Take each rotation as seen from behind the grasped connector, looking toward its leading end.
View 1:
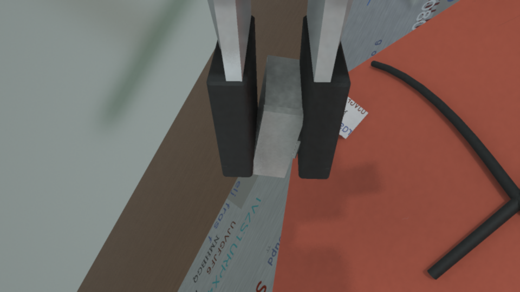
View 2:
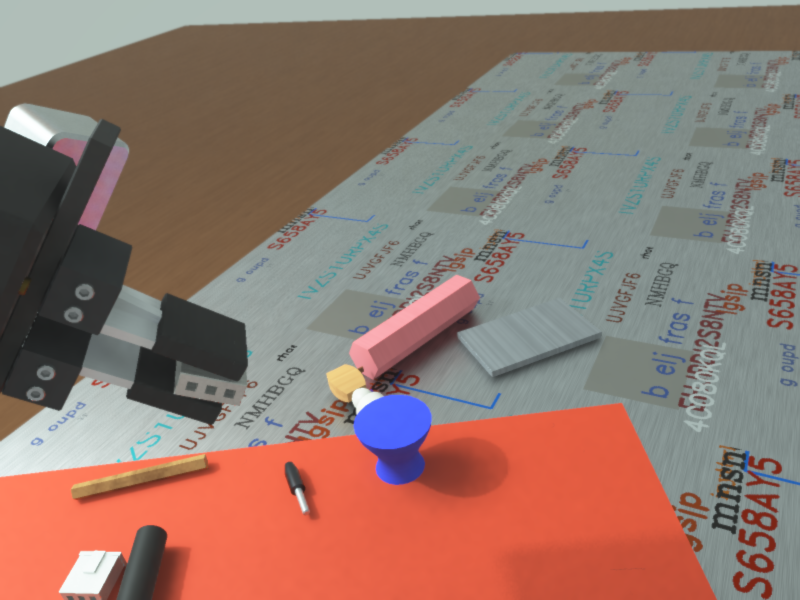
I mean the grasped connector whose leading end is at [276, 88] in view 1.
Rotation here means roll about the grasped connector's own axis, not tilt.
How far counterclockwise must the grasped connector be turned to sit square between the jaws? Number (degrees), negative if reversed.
9
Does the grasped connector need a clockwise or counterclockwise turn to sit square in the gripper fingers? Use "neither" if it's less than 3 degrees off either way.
counterclockwise
